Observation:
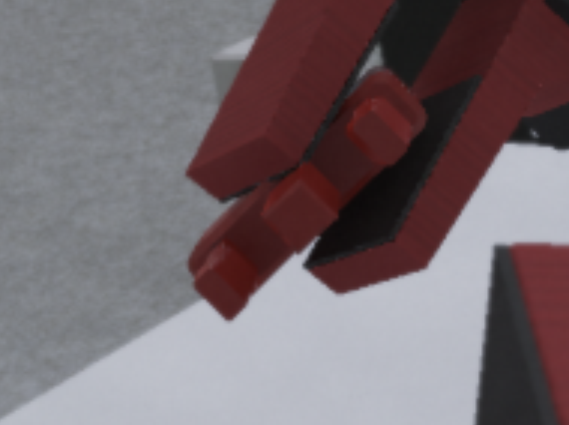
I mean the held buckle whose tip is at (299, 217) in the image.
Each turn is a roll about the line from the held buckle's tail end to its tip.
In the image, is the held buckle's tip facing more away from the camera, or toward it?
toward
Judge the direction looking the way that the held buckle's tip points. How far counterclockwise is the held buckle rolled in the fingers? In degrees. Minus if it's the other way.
5
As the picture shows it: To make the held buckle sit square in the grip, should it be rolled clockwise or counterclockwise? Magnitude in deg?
counterclockwise, 5°
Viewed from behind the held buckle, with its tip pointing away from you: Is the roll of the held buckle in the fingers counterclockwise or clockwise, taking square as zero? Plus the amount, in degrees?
counterclockwise, 5°
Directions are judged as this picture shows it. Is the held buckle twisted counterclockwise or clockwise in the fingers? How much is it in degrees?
clockwise, 5°
